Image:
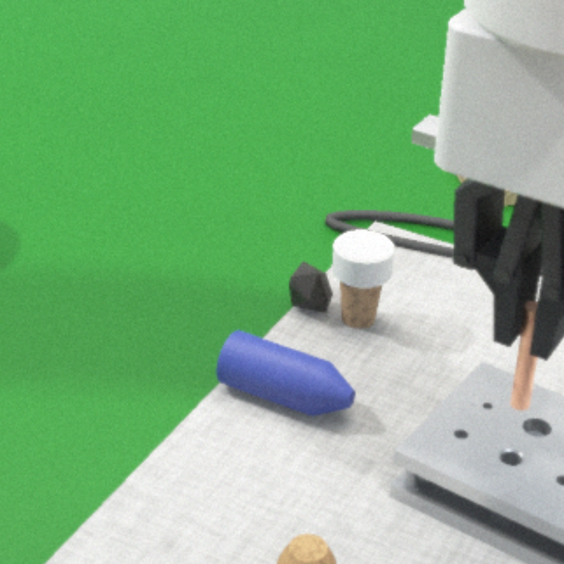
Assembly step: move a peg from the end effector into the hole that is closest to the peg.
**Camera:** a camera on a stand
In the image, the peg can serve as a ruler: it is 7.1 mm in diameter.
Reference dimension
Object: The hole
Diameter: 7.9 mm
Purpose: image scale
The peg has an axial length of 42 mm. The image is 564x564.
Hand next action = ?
It's lined up and straight, so guide it straight in.
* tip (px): (520, 404)
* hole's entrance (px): (511, 457)
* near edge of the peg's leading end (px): (519, 410)
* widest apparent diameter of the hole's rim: 22 px
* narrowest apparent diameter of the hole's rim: 14 px
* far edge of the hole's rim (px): (512, 450)
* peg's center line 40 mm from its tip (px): (534, 310)
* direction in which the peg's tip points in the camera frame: [-0.07, 0.88, 0.46]
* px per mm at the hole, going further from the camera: 1.8
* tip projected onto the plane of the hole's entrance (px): (512, 456)
